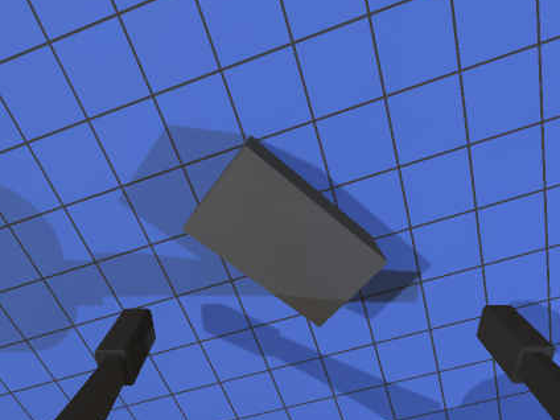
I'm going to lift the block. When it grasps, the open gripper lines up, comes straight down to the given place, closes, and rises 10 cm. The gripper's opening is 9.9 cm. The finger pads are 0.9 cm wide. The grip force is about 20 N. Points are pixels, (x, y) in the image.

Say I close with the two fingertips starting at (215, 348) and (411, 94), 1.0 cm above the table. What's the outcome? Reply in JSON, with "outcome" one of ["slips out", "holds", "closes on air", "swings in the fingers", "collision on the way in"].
{"outcome": "holds"}
